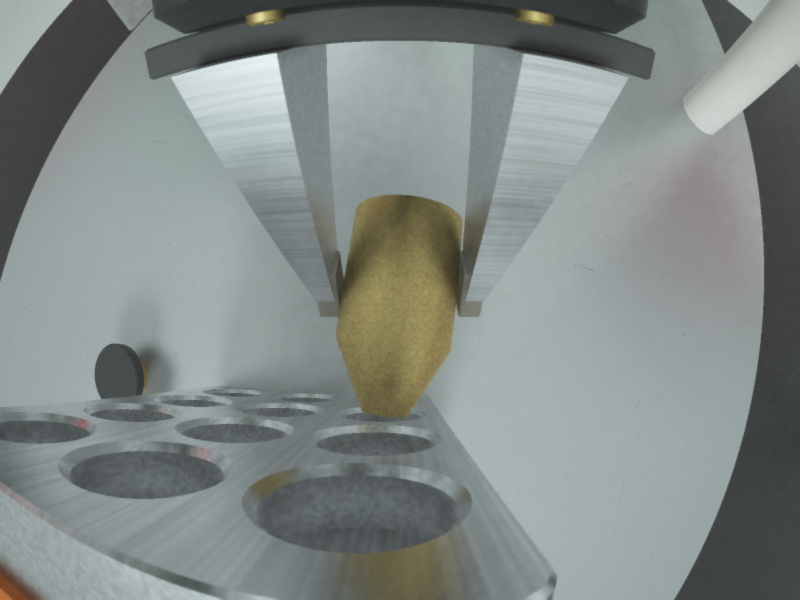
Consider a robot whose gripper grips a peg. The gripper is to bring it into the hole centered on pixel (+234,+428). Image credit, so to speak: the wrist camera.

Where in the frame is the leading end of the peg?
(384, 412)
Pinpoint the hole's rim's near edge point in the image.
(223, 440)
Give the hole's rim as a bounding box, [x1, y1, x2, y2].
[181, 418, 287, 441]
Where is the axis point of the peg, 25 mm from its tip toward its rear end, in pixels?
(396, 314)
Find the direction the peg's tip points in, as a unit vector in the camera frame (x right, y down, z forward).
[-0.12, 0.98, -0.17]
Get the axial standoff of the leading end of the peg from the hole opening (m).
0.008
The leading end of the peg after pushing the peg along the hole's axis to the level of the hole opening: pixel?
(384, 442)
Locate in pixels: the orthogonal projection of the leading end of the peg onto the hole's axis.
(233, 401)
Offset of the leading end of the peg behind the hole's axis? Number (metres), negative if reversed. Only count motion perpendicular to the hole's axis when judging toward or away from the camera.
-0.017
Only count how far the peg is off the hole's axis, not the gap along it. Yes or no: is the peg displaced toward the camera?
Yes
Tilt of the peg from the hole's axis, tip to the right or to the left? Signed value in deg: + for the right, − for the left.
-7
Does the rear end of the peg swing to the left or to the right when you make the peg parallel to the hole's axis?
Left
